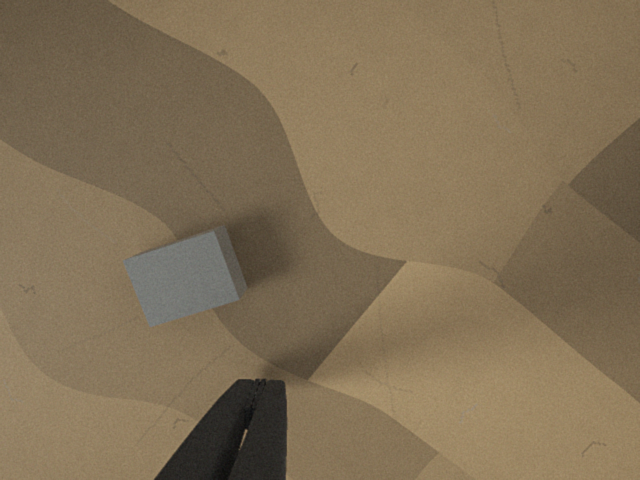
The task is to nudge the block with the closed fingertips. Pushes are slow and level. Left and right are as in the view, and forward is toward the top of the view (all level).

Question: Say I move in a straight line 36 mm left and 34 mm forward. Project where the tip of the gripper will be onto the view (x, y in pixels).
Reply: (142, 283)

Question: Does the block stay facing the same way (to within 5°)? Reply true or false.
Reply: false
